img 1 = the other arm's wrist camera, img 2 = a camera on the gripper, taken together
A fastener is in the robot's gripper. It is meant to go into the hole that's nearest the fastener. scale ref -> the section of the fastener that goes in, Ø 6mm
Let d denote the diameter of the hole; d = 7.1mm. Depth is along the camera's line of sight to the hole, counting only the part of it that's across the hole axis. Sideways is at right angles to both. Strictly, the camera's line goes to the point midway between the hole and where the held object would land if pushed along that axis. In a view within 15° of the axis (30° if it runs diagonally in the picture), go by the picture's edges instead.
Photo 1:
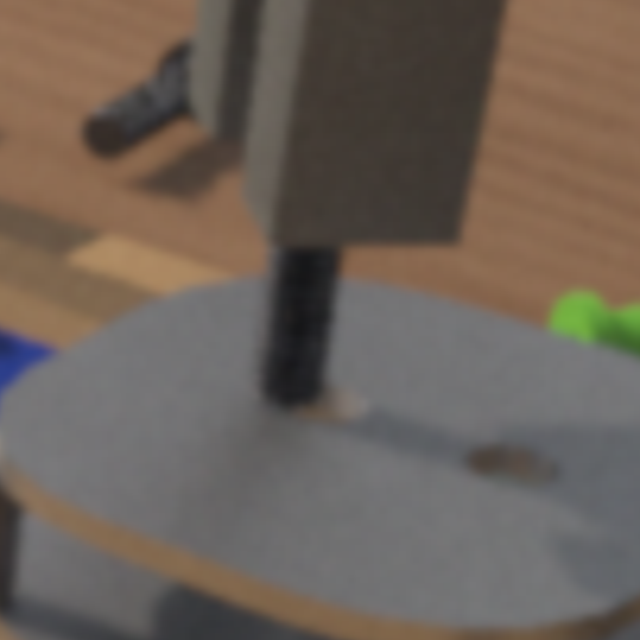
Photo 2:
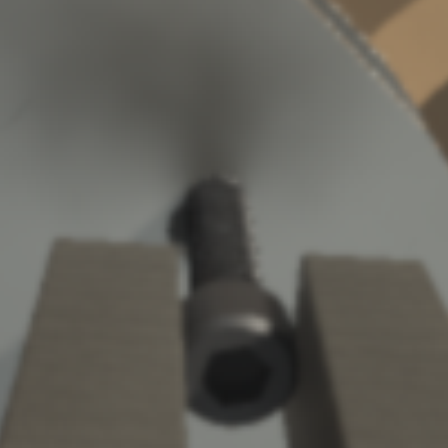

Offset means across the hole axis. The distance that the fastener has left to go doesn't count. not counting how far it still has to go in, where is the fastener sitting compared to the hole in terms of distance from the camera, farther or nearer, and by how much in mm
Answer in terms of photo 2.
nearer, 2 mm
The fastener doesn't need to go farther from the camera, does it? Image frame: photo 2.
Yes, it does.
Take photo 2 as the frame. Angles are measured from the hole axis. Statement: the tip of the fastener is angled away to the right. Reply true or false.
true
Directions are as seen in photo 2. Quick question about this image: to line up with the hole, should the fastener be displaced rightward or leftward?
It should be displaced leftward.
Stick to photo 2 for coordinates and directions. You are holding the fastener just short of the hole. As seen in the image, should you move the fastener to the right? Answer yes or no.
No
